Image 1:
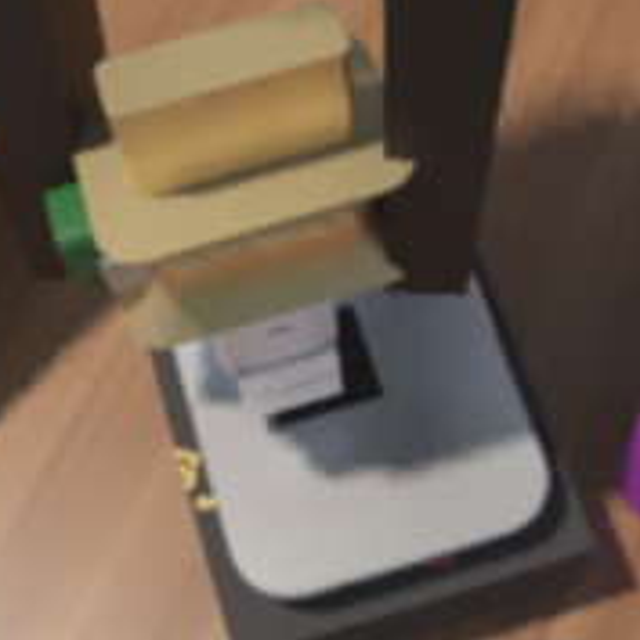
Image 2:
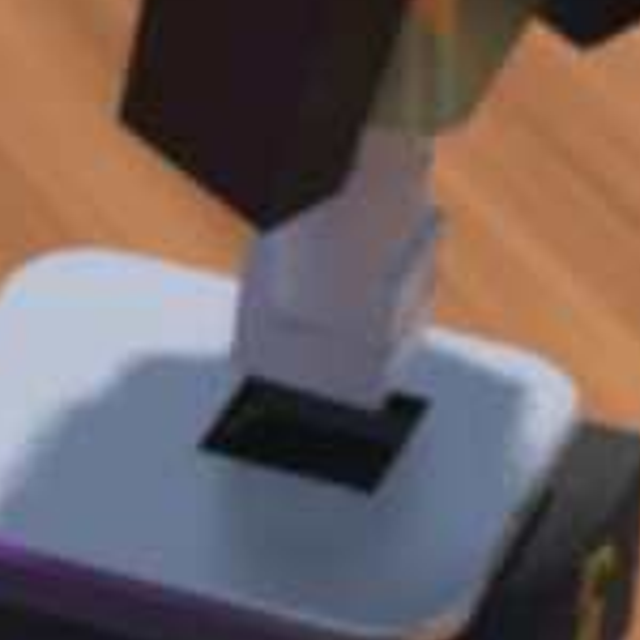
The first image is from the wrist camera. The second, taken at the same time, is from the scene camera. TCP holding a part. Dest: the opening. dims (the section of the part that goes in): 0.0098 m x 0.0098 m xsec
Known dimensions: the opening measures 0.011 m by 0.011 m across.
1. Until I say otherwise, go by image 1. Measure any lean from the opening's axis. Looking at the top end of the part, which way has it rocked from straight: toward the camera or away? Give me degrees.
Away from the camera, 3°
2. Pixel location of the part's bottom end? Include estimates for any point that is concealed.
(281, 367)
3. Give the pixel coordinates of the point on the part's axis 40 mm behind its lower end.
(234, 129)
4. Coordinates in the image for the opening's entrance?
(316, 364)
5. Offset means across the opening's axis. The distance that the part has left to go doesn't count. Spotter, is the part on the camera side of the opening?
Yes
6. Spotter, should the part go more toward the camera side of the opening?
No
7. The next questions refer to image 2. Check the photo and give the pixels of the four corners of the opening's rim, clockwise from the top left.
(261, 359), (428, 400), (370, 492), (199, 448)
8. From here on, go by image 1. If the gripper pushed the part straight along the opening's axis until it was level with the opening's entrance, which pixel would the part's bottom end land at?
(284, 379)
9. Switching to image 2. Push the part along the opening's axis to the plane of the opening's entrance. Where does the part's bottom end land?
(325, 392)
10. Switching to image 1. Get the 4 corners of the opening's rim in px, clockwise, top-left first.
(251, 334), (351, 305), (382, 395), (279, 425)
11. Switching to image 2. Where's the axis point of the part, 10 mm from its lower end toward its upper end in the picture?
(348, 216)
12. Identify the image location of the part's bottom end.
(328, 351)
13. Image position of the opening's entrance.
(315, 424)
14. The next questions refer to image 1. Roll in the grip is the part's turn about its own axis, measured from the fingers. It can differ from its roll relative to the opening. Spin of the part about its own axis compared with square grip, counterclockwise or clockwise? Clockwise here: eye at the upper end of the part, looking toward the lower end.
counterclockwise
